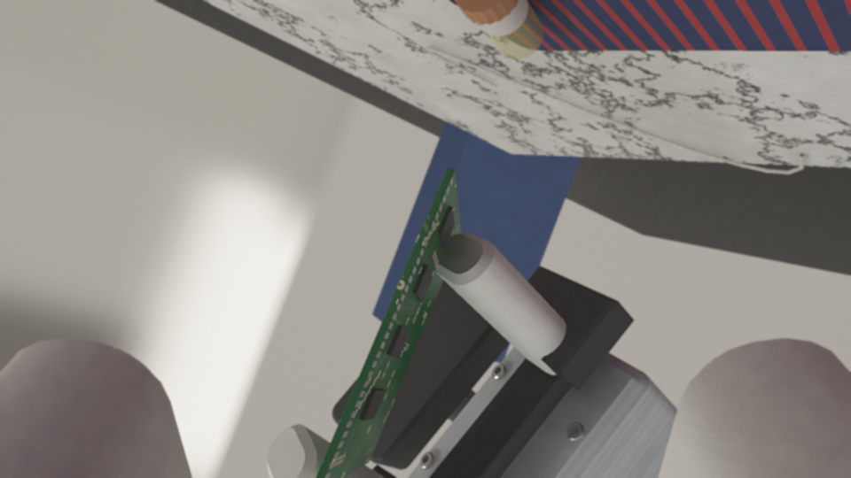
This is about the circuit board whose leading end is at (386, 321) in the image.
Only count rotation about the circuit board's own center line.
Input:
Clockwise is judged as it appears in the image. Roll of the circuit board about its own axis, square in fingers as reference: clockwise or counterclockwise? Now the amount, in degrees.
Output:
18 degrees counterclockwise

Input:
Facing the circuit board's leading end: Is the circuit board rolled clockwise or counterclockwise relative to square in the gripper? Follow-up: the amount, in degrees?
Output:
18 degrees counterclockwise

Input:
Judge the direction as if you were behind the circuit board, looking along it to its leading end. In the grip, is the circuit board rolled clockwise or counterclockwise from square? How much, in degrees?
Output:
18 degrees clockwise
